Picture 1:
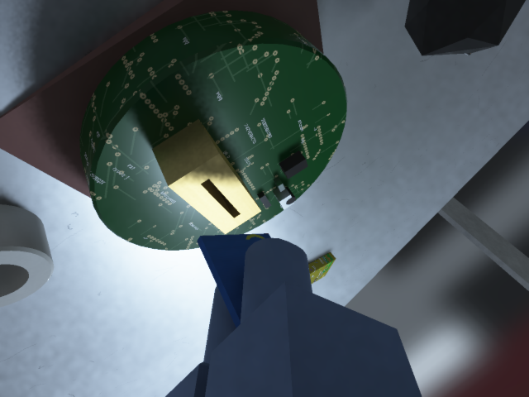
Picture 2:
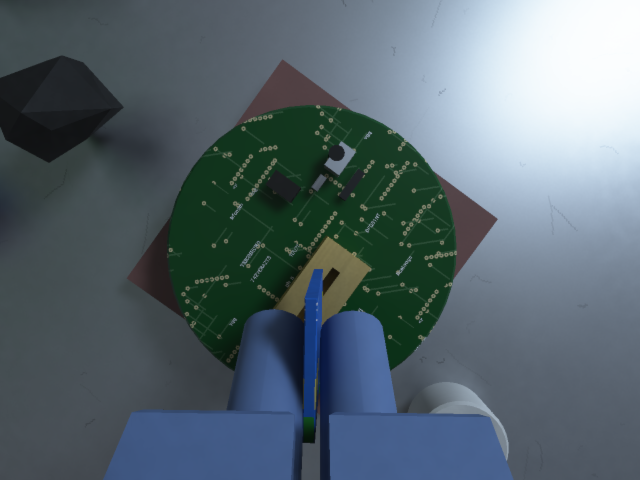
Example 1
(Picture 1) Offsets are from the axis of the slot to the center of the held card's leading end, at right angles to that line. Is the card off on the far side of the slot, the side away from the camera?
Yes

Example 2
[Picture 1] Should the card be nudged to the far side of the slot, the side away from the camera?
No

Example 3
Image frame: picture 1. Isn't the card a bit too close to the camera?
No

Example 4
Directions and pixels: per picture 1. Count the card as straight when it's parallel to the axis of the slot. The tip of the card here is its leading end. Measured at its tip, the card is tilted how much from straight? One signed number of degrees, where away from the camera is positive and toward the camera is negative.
+3°

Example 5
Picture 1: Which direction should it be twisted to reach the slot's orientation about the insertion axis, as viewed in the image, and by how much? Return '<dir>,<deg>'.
clockwise,35

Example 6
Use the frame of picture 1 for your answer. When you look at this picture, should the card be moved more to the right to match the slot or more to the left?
right

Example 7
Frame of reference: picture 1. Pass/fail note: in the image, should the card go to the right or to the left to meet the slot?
To the right
